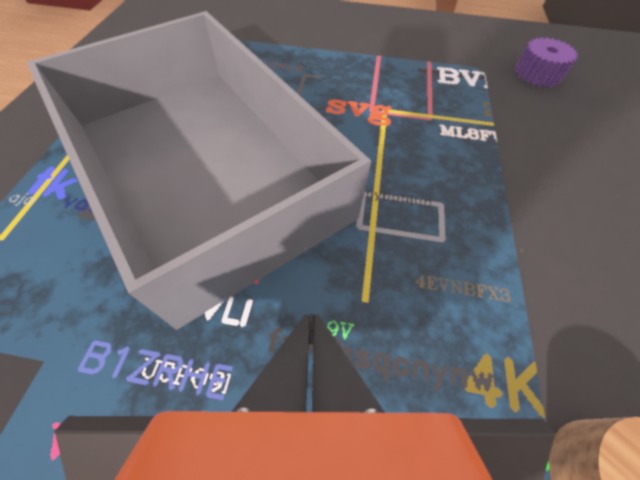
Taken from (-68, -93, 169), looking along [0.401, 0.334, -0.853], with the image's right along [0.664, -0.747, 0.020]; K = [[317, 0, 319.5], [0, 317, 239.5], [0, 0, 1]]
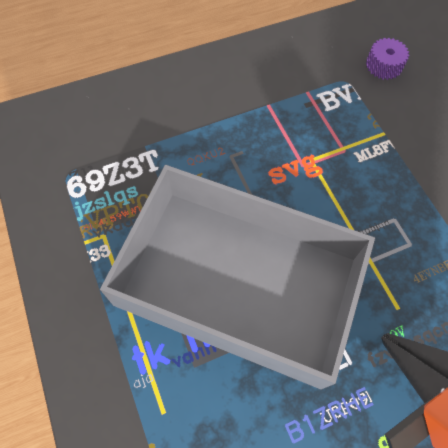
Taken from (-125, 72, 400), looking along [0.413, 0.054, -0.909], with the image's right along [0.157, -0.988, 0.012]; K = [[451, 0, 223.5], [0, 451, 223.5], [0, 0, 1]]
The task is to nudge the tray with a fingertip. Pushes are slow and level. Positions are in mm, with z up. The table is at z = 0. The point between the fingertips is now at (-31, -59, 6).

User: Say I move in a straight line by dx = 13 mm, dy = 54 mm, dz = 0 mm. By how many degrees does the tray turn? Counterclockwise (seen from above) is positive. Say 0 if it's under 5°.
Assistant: 0

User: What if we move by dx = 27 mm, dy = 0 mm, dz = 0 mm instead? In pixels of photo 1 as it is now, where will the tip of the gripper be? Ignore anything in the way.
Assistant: (344, 284)
